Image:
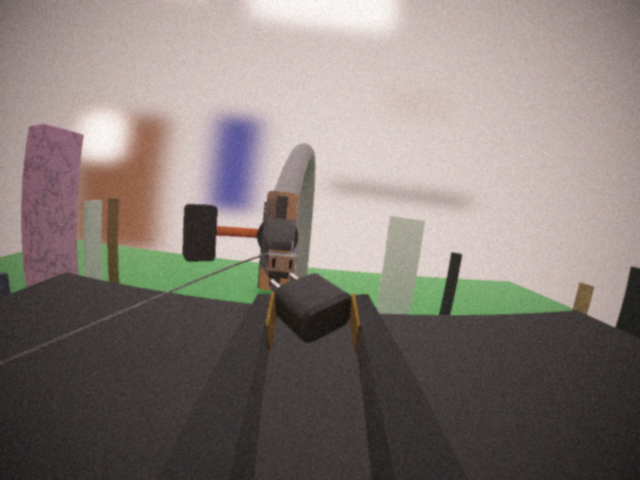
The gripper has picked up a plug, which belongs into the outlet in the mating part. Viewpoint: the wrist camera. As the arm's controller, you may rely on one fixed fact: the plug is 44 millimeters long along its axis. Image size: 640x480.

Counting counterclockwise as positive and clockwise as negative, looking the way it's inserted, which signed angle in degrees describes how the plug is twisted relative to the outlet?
12.2°
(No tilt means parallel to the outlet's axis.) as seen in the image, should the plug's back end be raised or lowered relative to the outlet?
it should be raised.
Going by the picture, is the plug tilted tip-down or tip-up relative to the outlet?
tip-up
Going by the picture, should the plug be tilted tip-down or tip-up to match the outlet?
tip-down
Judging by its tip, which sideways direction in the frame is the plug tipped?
Left
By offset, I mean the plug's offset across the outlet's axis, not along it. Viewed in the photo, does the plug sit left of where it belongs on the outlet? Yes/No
Yes
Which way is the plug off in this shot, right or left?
It's off to the left.
